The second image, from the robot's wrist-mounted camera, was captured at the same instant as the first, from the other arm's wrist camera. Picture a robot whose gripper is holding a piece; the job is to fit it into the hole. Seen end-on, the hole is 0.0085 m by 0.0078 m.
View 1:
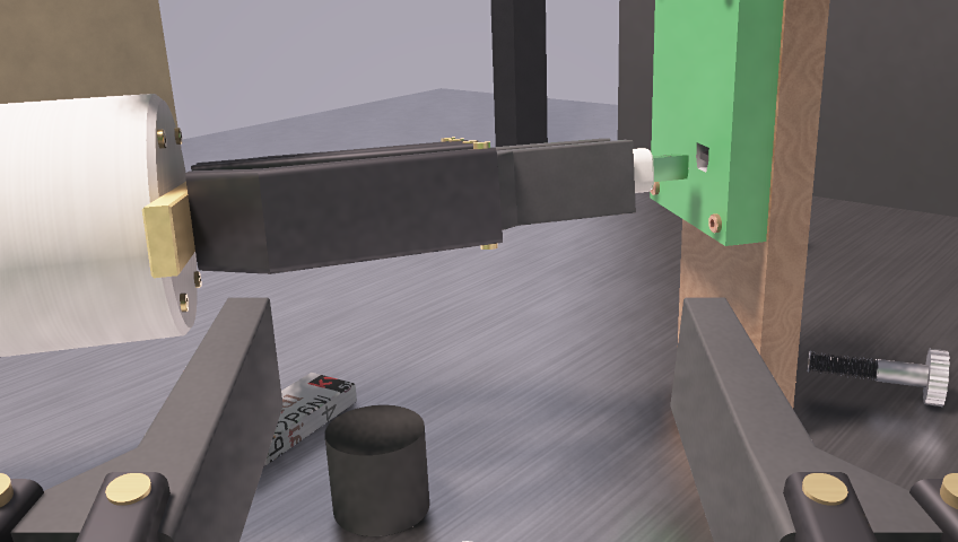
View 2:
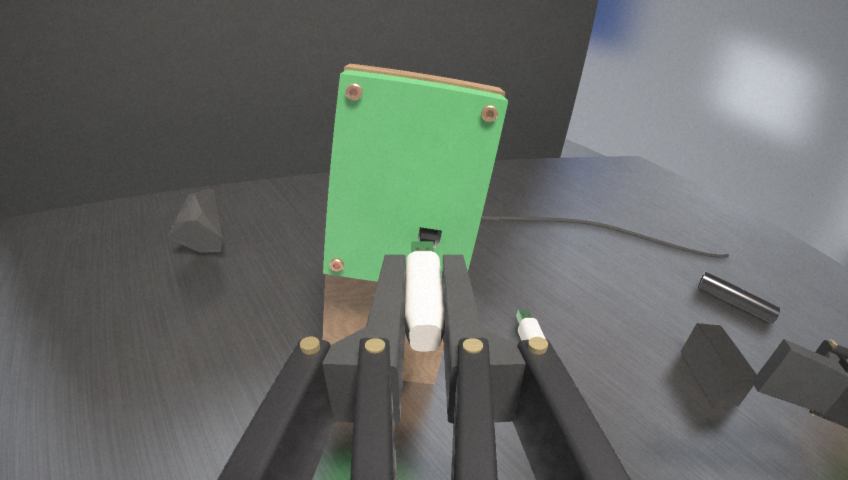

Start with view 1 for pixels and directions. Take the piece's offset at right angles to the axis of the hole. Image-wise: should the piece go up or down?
Up
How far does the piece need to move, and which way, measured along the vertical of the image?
2.1 mm toward the top
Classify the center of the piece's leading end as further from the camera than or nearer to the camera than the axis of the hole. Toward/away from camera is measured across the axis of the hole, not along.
further
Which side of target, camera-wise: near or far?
Far.
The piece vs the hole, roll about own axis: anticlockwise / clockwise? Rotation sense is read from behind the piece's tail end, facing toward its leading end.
anticlockwise
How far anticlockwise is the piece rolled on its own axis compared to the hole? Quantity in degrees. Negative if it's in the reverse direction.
9
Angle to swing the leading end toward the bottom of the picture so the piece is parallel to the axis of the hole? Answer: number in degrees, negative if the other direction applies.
0
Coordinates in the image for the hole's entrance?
[702, 157]
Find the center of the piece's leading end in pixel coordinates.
[683, 166]
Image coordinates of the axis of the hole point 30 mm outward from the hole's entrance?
[608, 166]
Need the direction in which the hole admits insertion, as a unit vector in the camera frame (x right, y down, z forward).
[0.98, -0.11, 0.18]
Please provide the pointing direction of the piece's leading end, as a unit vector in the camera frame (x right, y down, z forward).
[0.97, -0.11, 0.20]
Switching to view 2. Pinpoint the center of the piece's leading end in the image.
[422, 249]
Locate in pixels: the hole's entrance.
[429, 237]
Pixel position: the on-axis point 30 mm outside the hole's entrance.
[430, 281]
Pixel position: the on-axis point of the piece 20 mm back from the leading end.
[423, 279]
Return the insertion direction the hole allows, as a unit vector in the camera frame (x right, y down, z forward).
[0.00, -0.47, 0.89]
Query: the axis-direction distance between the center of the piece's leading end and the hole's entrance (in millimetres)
5.1
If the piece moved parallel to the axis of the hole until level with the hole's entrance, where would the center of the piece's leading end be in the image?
[422, 243]
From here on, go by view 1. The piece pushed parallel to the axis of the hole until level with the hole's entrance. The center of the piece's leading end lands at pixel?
[698, 164]
